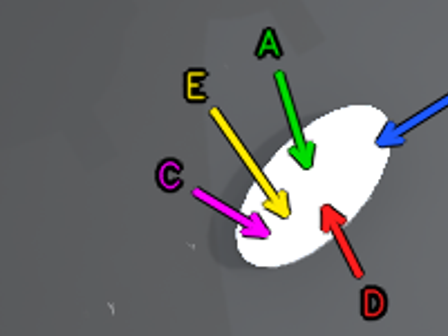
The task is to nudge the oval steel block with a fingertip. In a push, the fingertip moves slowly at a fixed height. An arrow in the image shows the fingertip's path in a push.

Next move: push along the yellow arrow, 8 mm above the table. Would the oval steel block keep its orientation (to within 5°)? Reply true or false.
false
